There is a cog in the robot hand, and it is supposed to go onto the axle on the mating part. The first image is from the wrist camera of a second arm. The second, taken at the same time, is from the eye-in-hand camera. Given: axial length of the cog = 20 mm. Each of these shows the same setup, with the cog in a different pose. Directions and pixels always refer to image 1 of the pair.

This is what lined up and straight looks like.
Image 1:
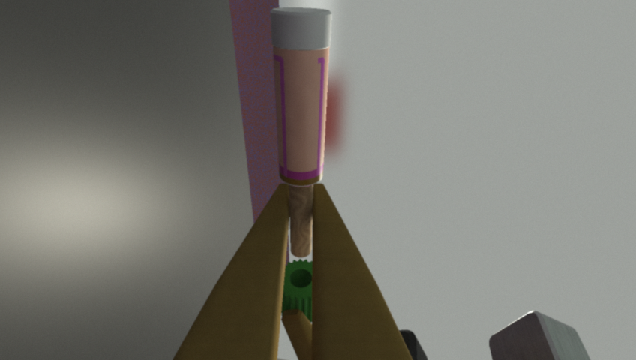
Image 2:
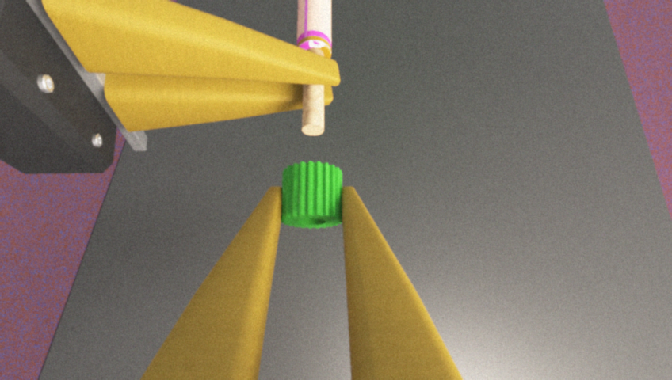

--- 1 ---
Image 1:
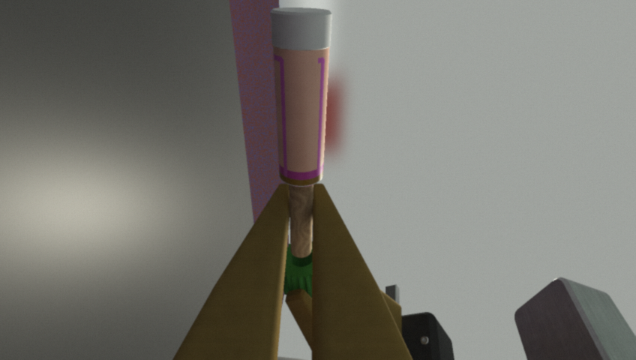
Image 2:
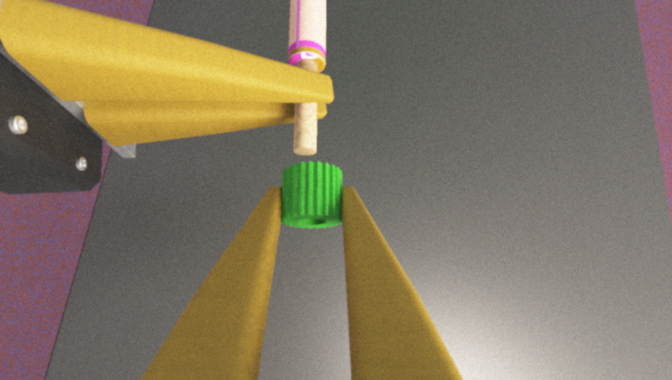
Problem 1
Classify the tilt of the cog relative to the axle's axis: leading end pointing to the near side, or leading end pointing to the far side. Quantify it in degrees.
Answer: 1° to the far side

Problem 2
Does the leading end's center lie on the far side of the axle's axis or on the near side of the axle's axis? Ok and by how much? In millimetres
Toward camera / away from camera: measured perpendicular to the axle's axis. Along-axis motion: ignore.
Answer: 3.1 mm to the far side

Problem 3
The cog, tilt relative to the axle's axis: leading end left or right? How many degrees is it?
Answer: 6° left

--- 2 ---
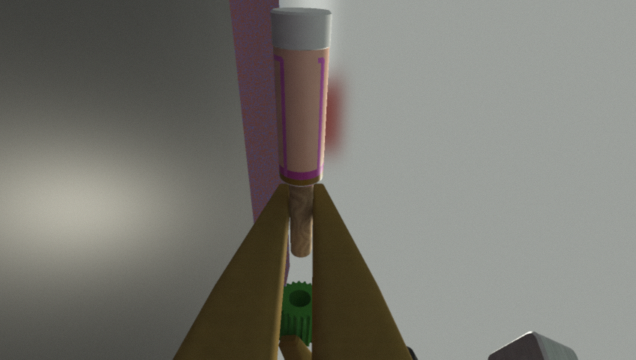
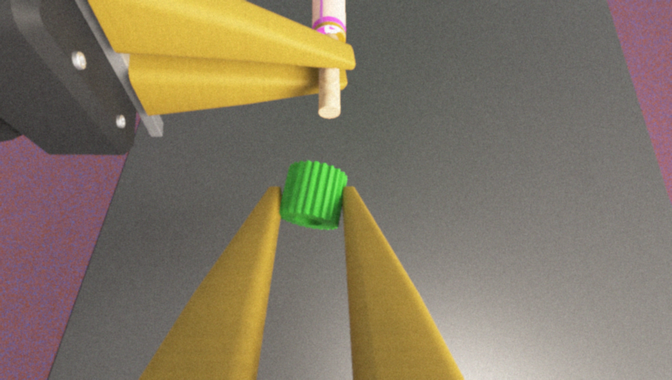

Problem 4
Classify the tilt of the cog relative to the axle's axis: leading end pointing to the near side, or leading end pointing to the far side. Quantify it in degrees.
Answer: 10° to the far side

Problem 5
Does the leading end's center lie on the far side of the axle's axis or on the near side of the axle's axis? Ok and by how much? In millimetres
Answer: 4.6 mm to the near side

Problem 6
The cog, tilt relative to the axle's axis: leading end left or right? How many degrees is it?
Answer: 2° right

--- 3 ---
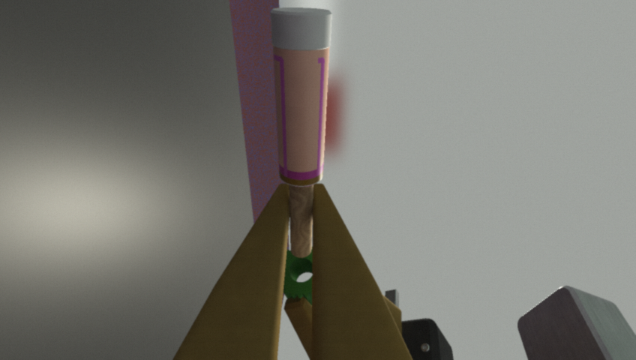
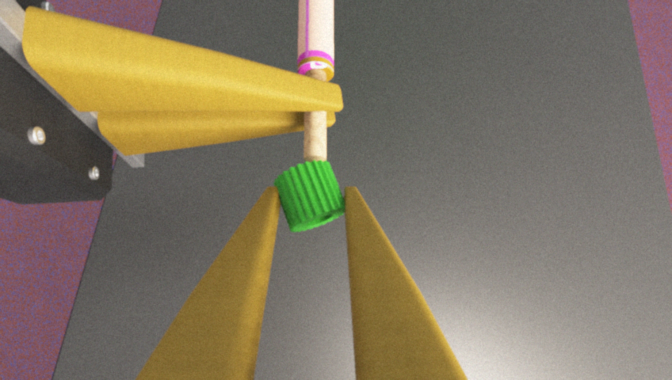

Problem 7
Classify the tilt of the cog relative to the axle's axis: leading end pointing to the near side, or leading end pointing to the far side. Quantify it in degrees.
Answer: 19° to the near side

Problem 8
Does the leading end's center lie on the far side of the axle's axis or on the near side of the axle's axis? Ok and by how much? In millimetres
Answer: 5.2 mm to the near side

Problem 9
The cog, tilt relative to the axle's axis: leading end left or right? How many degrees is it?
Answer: 8° left

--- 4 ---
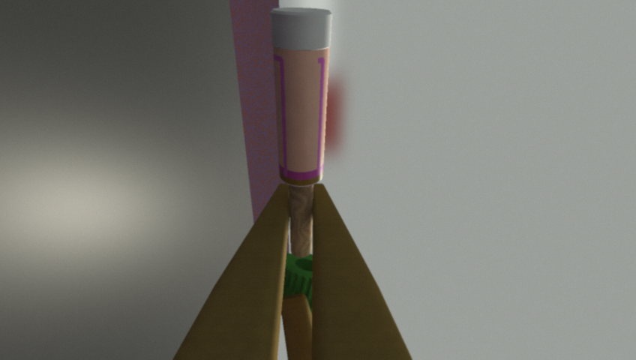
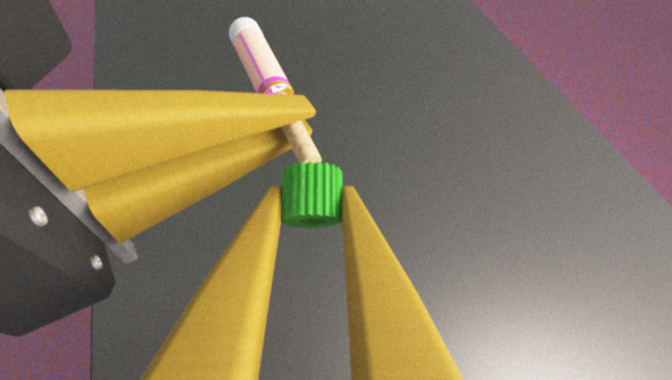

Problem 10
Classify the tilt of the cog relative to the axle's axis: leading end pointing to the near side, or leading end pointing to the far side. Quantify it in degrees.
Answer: 22° to the far side

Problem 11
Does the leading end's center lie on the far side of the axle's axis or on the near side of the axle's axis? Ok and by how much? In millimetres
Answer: 2.9 mm to the near side

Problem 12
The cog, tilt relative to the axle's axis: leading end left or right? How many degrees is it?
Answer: 13° right

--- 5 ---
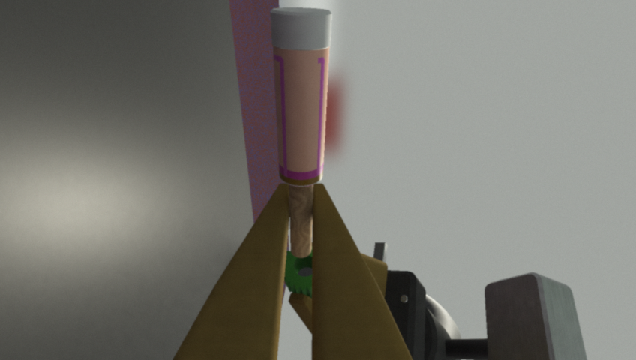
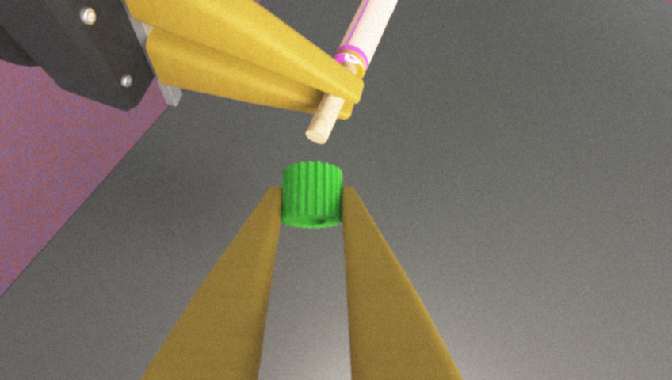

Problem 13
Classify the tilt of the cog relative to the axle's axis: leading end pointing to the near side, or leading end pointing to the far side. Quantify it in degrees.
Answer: 22° to the near side

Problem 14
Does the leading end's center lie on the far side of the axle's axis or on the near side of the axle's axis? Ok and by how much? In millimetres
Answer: 4.7 mm to the far side

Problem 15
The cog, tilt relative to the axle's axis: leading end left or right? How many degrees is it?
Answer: 4° left
